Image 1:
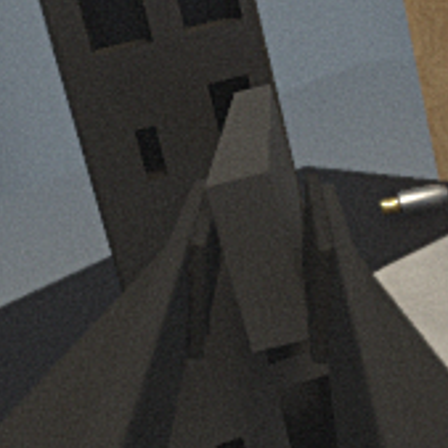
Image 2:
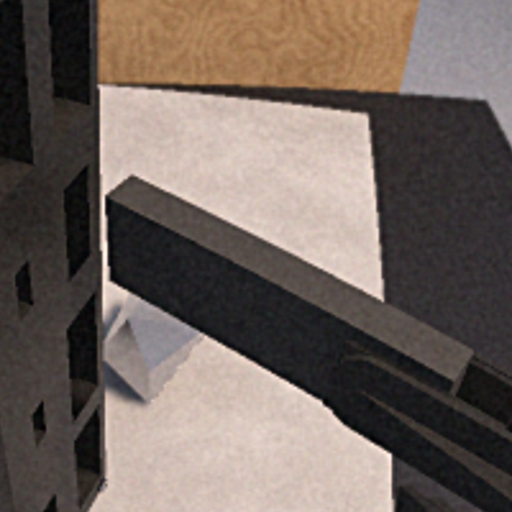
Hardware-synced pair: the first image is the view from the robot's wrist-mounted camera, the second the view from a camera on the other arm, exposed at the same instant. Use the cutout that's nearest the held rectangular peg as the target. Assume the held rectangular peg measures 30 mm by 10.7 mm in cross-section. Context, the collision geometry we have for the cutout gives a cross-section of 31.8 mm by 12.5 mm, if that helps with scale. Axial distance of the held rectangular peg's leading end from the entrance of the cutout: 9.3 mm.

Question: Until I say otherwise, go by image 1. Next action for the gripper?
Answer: Tilt the held rectangular peg's rear end 12 deg right and 2 deg up in the image, pivoting on its leading end. Shift the held rectangular peg 6.1 mm left and 1.0 mm up in the image. Then guide it straight in.
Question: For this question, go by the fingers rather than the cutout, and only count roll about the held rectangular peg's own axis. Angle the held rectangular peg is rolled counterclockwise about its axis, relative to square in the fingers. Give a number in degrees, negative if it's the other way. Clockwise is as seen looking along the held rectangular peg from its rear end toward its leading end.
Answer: 17
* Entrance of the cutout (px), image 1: (239, 129)
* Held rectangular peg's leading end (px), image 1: (266, 137)
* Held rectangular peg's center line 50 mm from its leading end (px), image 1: (263, 186)
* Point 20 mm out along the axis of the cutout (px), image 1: (252, 141)
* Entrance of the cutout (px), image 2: (77, 224)
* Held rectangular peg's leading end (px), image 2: (119, 229)
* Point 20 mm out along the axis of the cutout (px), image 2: (147, 248)
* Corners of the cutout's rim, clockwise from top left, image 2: (87, 163), (90, 254), (68, 283), (63, 190)
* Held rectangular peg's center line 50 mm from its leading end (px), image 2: (282, 315)
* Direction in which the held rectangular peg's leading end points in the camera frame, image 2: [-0.78, -0.48, 0.40]
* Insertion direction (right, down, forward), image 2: [-0.90, -0.35, 0.27]
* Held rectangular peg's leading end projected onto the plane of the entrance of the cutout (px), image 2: (88, 218)
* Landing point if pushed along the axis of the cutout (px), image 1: (259, 131)
